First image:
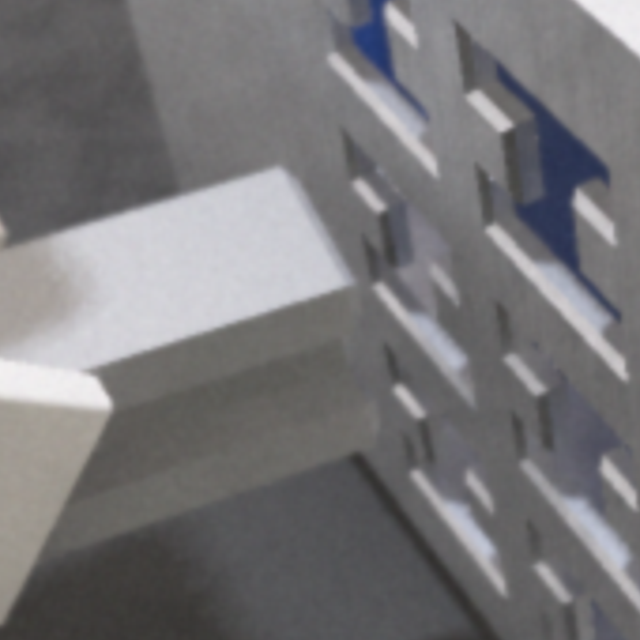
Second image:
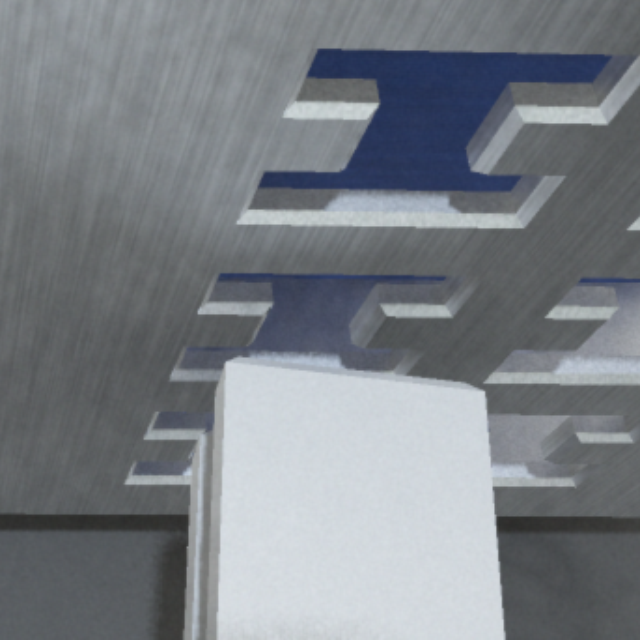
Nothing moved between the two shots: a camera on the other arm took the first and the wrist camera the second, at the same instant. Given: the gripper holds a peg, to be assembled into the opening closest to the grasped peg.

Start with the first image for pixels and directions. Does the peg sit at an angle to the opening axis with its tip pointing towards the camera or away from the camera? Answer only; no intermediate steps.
Towards

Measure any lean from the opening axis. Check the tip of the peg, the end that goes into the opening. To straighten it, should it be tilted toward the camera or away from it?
Away from it

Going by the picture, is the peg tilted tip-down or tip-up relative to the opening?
tip-down

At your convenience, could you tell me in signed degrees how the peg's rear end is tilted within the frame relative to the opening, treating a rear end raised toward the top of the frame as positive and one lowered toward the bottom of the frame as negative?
+7°

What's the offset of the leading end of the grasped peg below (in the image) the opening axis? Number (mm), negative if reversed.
0

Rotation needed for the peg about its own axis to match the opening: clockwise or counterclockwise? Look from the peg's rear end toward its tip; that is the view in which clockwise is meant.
Clockwise

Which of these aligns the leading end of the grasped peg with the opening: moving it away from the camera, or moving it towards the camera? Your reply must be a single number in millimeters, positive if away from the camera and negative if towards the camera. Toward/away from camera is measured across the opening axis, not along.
0

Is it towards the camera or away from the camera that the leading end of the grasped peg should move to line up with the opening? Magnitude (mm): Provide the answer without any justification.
0 mm
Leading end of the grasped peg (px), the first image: (338, 301)
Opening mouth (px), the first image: (407, 268)
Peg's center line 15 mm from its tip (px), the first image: (182, 352)
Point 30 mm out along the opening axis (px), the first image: (112, 407)
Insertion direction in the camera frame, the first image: [0.84, -0.40, 0.36]
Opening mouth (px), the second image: (315, 332)
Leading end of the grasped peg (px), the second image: (326, 415)
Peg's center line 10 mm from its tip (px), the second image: (328, 533)
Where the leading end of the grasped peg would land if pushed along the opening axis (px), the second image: (314, 333)
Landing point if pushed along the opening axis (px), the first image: (408, 269)

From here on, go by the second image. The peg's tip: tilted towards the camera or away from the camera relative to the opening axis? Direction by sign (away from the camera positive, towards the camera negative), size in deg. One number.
5

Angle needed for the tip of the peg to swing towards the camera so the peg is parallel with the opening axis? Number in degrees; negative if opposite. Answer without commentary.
5
